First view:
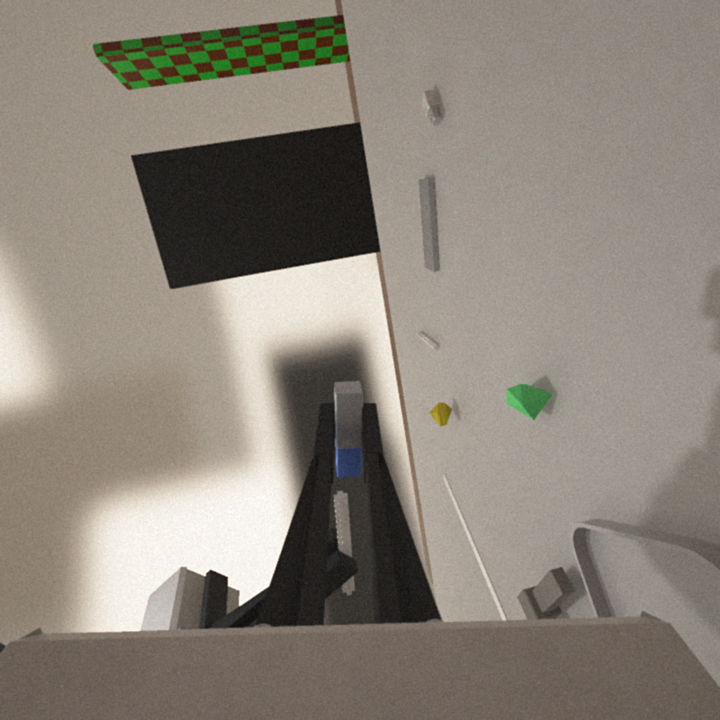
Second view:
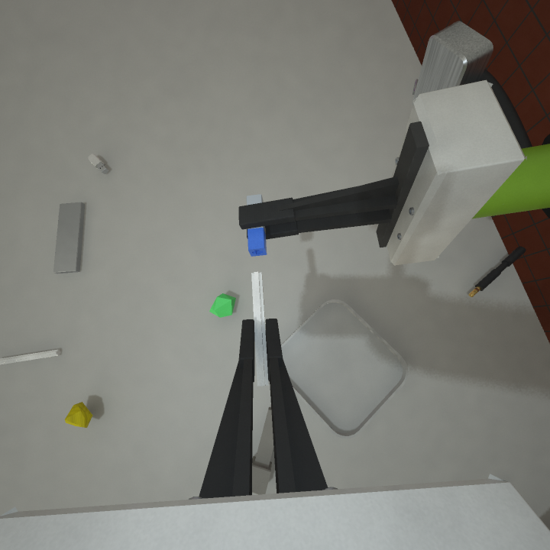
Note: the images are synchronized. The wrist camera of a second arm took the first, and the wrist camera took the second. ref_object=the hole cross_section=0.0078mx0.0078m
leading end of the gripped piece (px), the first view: (340,495)
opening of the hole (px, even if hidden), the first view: (348,468)
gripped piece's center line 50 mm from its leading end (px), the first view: (346,562)
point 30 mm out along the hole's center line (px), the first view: (348,513)
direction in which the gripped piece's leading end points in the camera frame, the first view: [-0.05, -0.92, -0.39]
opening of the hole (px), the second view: (257,252)
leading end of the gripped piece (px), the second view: (256,273)
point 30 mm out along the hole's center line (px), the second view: (259,291)
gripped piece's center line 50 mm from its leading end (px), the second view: (261,347)
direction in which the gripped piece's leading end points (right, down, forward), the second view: [-0.07, -0.95, 0.30]
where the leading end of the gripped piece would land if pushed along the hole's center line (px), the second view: (255,250)
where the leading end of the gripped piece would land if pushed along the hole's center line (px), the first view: (340,468)

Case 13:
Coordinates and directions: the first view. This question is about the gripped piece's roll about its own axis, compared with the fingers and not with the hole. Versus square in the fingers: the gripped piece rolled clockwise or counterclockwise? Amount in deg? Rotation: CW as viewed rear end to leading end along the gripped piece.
counterclockwise, 6 deg

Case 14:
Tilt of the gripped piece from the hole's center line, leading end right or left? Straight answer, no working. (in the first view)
left
